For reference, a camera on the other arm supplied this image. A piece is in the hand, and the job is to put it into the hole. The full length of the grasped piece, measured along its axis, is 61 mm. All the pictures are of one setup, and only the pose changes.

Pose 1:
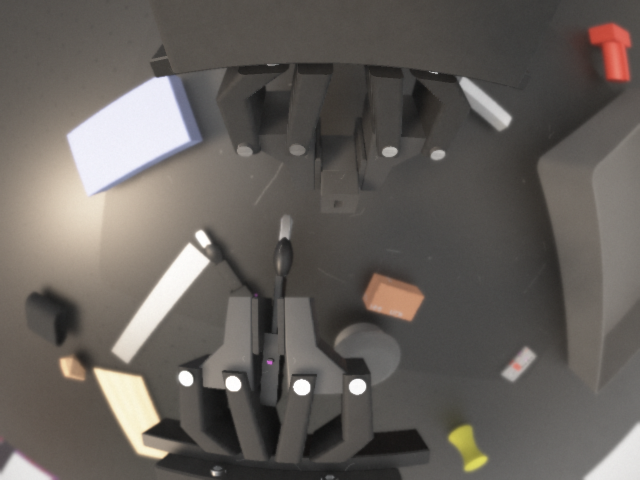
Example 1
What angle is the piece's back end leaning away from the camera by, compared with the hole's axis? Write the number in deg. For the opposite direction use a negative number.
7
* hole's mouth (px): (339, 204)
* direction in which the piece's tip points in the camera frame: [0.08, -0.97, 0.22]

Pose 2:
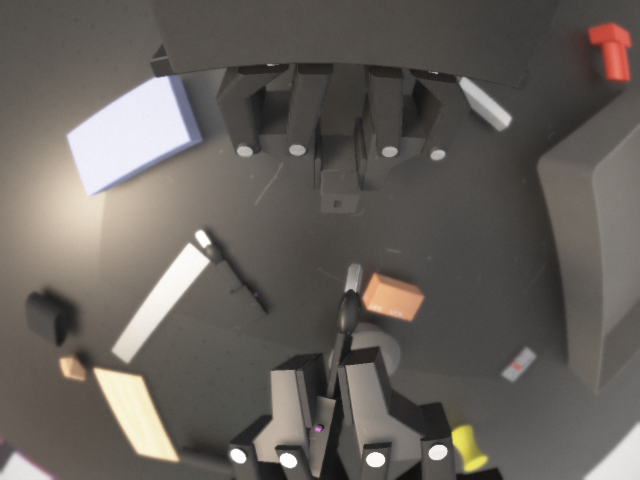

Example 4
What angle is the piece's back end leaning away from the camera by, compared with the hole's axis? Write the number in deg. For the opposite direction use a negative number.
-1
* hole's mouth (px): (339, 204)
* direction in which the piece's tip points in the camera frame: [0.19, -0.93, 0.33]

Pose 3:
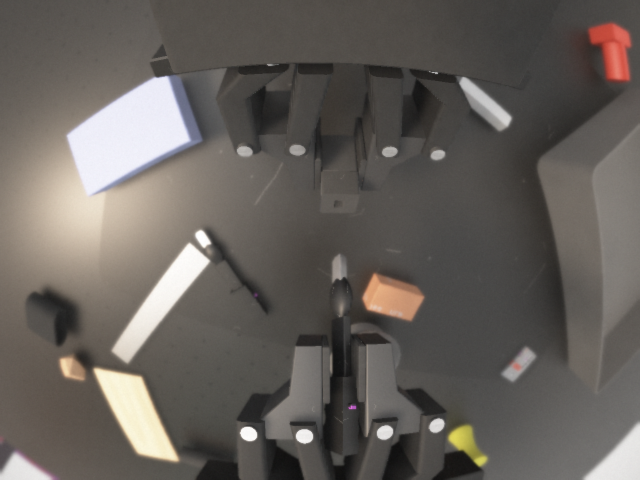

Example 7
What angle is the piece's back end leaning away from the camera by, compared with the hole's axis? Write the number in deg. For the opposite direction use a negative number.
-6
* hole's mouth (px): (339, 204)
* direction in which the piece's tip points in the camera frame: [0.01, -0.91, 0.42]
